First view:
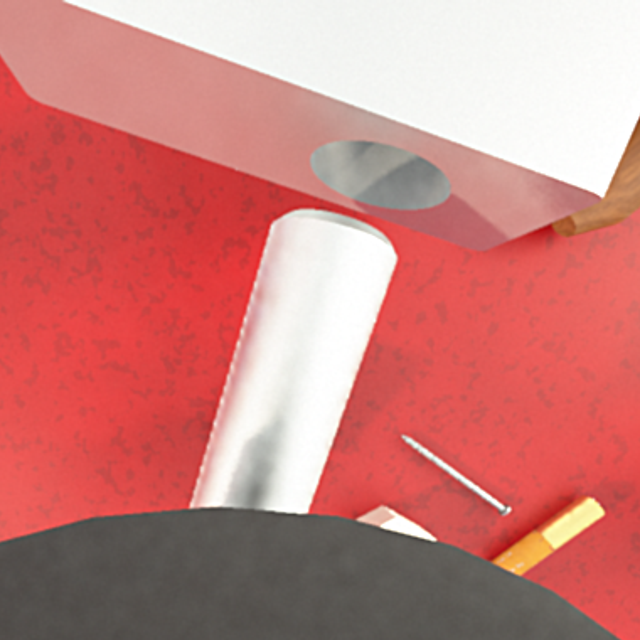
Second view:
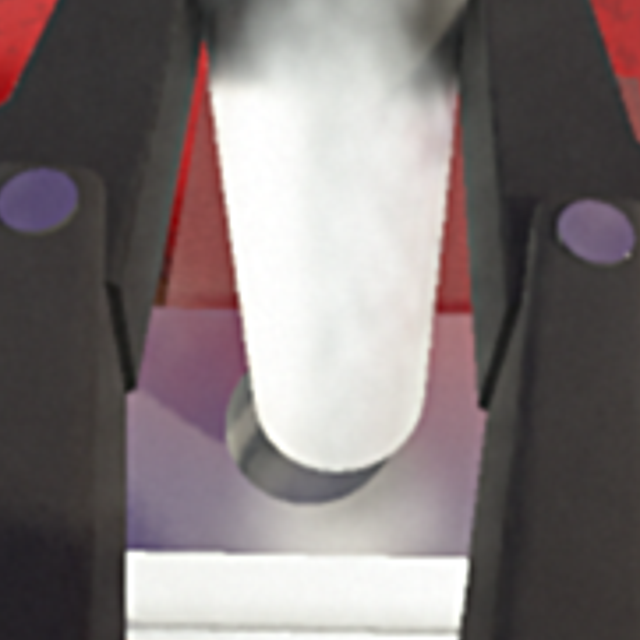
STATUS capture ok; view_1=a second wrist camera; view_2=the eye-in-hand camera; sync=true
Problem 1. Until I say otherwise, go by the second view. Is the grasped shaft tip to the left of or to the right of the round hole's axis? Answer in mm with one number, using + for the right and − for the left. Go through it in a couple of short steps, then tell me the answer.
Tip at (339,394), round hole at (311,418)
Gap along the axis ≈ 10.4 mm
Pushed straight in, it lands at (340,427)
Its miss has a component of 28.0 px to the right
Scale that way ≈ 6.94 px/mm
Offset = 28.0 / 6.94 = 4.0 mm
Final answer: +4.0
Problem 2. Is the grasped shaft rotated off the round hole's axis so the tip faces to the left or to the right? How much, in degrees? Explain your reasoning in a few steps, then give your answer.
Tip at (339,394)
50 mm back along its center line: (336,171)
If it were straight, that would be at (336,171)
The difference has a component of 0.0 px to the right
At about 9.74 px/mm, that's 0.0 / 9.74 = 0.0 mm
Its tail end leans asin(0.0 / 50) = 0° that way
Final answer: 0°
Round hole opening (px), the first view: (378,178)
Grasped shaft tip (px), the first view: (337,232)
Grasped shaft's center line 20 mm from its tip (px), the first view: (300,346)
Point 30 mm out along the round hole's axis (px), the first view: (320,351)
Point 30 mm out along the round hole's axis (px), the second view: (305,312)
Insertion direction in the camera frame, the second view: [-0.02, 0.69, 0.72]
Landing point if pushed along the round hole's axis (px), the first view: (357,168)
